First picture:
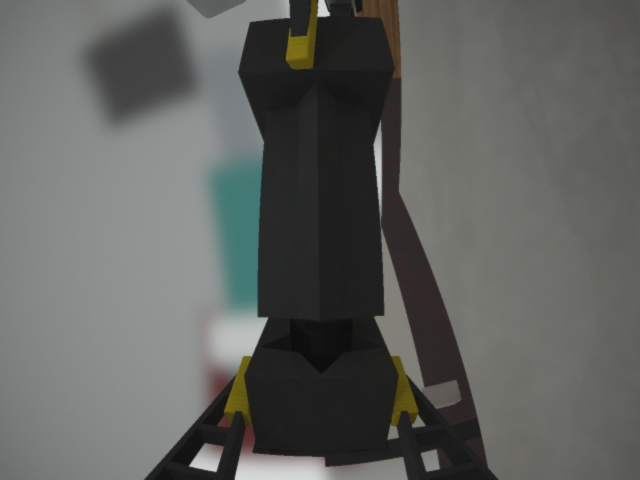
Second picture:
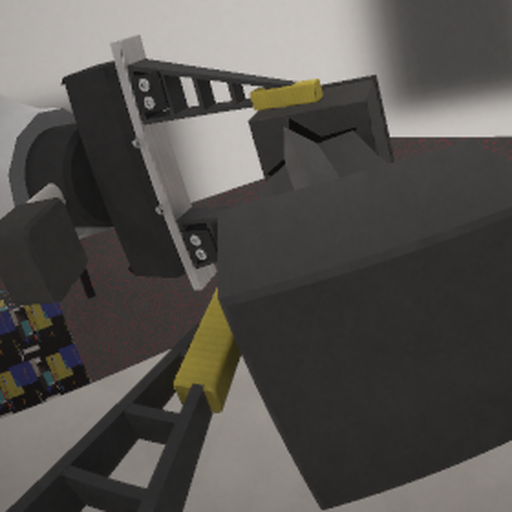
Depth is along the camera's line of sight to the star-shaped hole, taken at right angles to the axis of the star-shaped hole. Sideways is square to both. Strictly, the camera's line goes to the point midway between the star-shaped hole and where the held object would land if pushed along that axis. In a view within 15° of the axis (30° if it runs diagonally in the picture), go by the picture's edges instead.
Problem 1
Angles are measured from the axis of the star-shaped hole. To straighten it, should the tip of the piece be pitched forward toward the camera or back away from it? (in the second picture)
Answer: The tip should be pitched forward toward the camera.

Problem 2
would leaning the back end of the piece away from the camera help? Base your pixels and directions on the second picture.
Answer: yes

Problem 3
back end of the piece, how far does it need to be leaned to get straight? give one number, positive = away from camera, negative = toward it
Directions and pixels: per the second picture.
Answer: +13°

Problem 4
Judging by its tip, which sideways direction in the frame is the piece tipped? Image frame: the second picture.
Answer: Left

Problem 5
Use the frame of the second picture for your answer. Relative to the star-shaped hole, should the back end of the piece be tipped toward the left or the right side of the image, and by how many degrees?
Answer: Toward the left side, 16 degrees

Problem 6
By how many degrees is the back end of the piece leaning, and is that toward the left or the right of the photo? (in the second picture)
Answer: 16°, toward the right.
